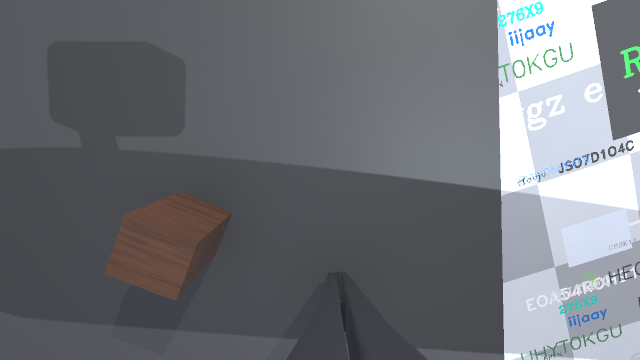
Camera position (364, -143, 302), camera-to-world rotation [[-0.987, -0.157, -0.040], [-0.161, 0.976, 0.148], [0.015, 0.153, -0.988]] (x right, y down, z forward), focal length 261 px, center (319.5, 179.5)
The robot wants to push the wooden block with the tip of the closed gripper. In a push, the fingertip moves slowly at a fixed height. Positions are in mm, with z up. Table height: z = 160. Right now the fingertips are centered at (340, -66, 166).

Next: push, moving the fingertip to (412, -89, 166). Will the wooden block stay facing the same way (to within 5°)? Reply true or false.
false

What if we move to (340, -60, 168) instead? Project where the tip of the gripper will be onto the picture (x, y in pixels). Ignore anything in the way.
(335, 296)

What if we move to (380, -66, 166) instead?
(265, 273)
